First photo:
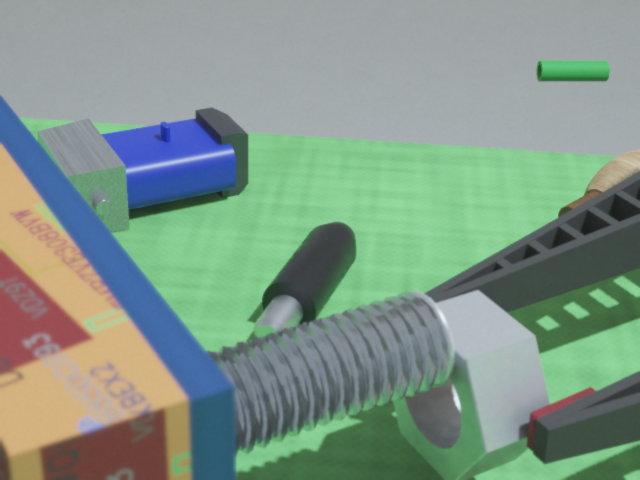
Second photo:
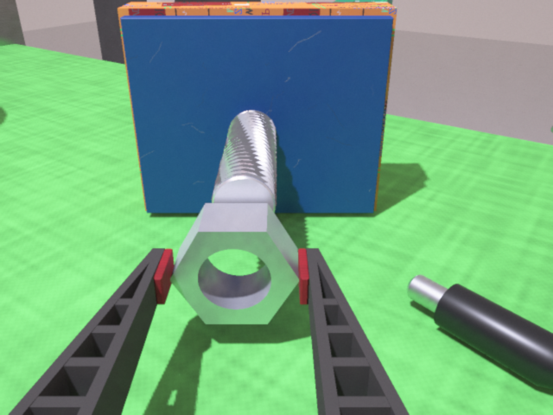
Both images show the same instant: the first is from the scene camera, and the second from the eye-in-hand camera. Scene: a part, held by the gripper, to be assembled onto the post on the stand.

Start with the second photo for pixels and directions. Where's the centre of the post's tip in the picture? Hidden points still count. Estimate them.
[243, 206]

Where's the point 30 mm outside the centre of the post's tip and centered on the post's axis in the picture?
[236, 262]

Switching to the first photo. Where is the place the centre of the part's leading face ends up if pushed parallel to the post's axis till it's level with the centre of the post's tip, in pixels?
[427, 400]

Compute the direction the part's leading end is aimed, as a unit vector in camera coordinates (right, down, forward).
[-0.87, 0.23, -0.45]

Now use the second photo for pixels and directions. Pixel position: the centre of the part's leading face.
[238, 247]

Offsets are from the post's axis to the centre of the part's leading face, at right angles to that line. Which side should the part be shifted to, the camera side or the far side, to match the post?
The camera side, 14.5 mm.

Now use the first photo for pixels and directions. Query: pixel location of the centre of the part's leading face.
[430, 399]

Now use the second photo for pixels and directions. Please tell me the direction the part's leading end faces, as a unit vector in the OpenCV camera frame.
[0.00, -0.47, 0.88]

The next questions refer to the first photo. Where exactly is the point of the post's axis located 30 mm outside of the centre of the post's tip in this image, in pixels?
[544, 299]

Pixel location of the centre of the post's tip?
[427, 337]

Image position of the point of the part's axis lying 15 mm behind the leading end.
[489, 378]

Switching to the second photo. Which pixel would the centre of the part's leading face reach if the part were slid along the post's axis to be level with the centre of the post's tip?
[238, 246]
